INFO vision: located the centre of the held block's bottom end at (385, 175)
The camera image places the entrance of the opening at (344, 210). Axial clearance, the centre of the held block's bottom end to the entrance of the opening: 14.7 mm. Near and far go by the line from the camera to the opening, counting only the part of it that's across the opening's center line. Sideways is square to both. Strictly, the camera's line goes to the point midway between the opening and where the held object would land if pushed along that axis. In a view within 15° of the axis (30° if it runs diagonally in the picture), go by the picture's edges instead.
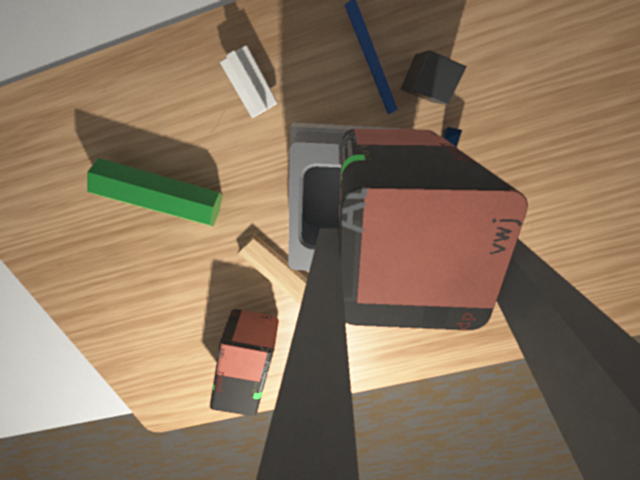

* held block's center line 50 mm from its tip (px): (400, 213)
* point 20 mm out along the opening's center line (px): (347, 223)
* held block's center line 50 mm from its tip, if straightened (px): (410, 208)
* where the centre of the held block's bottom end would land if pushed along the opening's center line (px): (380, 169)

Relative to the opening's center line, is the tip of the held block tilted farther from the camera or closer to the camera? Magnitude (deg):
0°

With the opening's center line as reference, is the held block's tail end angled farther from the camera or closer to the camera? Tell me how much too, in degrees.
0°

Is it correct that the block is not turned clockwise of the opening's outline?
Yes

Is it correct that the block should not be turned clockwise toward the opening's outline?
No

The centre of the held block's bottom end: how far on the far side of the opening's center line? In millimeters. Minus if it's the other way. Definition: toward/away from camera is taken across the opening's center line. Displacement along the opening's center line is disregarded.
-15

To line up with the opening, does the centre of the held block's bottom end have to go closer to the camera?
no
